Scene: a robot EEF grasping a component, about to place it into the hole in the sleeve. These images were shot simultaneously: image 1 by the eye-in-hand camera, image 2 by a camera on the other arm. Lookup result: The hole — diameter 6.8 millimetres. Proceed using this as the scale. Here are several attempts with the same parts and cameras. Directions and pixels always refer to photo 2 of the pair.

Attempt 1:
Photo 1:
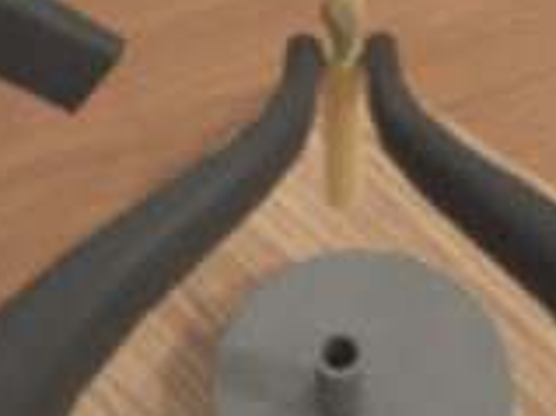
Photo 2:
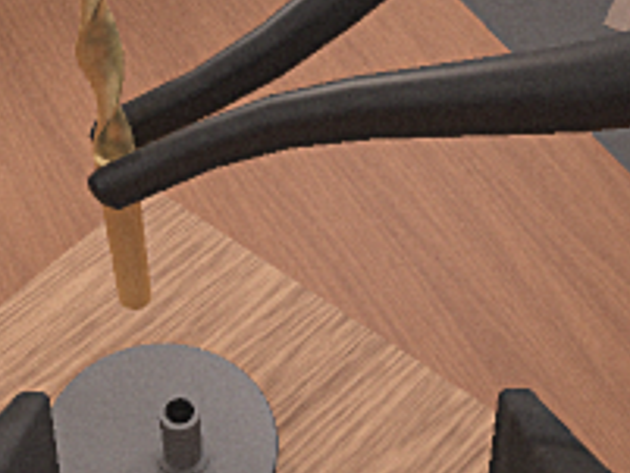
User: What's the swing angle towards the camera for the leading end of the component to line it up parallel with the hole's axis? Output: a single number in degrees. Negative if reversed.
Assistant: 0.0
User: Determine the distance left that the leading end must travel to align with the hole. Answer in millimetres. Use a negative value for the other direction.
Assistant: -6.2

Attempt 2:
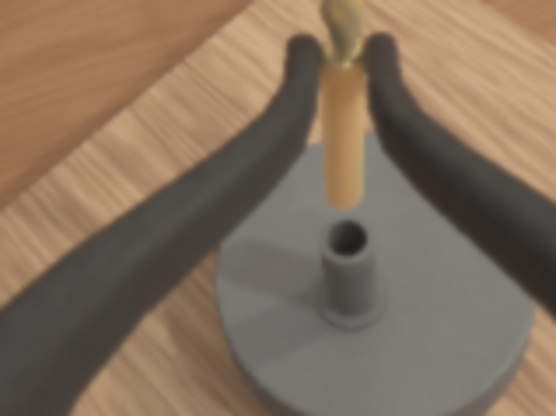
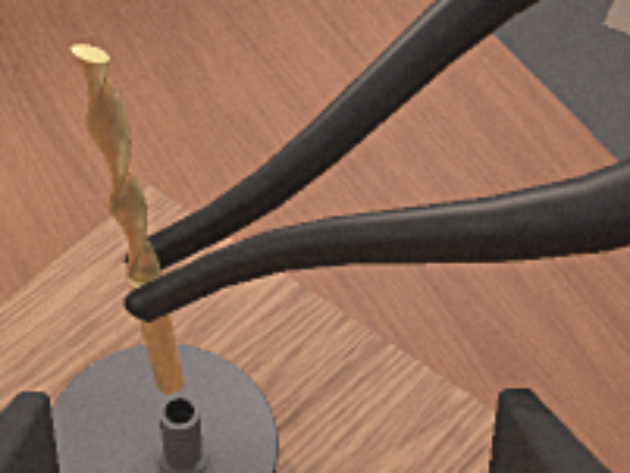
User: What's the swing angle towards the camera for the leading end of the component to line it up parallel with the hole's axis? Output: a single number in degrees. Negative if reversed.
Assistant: -2.8
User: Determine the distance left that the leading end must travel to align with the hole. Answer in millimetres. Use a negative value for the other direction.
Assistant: -1.4

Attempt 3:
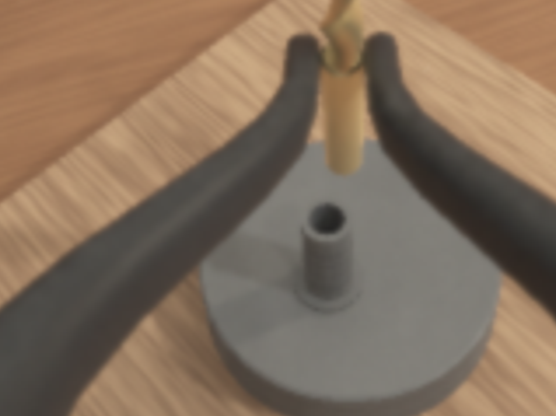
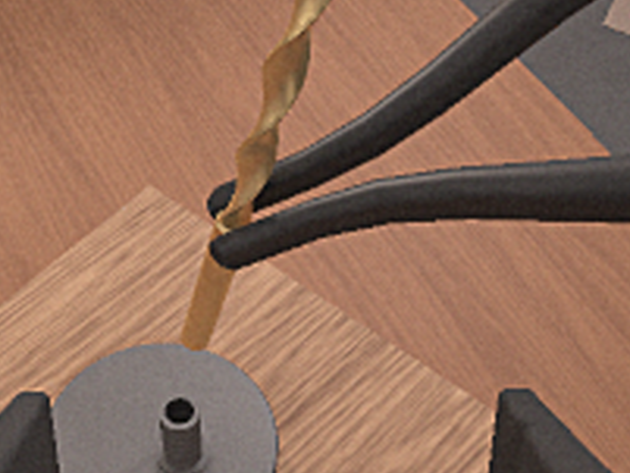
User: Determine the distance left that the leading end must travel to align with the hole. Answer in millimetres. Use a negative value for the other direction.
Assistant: 4.2
